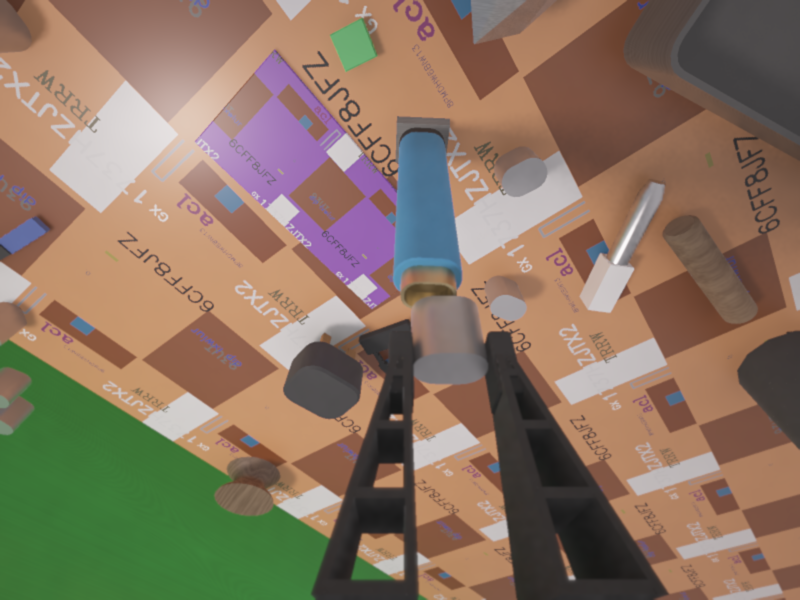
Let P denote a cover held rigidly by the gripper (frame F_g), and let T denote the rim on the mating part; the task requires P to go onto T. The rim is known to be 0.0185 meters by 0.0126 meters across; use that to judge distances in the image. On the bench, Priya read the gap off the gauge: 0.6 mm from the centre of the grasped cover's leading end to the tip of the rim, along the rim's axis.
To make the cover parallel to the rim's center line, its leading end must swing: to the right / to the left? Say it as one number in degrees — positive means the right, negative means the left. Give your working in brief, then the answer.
Leading end at [444, 312]
20 mm back along its center line: [449, 361]
If it were straight, that would be at [447, 359]
The difference has a component of 1.3 px to the right
At about 3.31 px/mm, that's 1.3 / 3.31 = 0.4 mm
Its tail end leans asin(0.4 / 20) = 1° that way, so its leading end points to the left
=> 1
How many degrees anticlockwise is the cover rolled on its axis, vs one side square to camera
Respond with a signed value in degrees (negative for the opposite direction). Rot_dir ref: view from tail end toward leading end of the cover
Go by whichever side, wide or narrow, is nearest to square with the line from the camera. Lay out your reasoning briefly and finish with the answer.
Across its leading end, its midline runs from [410, 312] to [477, 312]
Square to the camera, that would run from [411, 315] to [477, 308]
So it's rolled about 9° clockwise
=> -9
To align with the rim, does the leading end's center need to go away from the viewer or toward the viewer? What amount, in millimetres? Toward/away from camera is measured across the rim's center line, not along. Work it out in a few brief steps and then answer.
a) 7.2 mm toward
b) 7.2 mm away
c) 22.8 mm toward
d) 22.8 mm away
Leading end at [444, 312], rim at [428, 296]
Gap along the axis ≈ 0.6 mm
Pushed straight on, it lands at [444, 310]
Its miss has a component of 15.3 px away from the viewer
Scale that way ≈ 2.12 px/mm
Offset = 15.3 / 2.12 = 7.2 mm
=> a
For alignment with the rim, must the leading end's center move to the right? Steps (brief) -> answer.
Leading end at [444, 312], rim at [428, 296]
Gap along the axis ≈ 0.6 mm
Pushed straight on, it lands at [444, 310]
Its miss has a component of 14.4 px to the right
Scale that way ≈ 3.01 px/mm
Offset = 14.4 / 3.01 = 4.8 mm
=> No
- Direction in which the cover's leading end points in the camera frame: [0.00, -0.73, 0.69]
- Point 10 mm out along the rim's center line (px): [429, 318]
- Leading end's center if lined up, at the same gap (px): [428, 297]
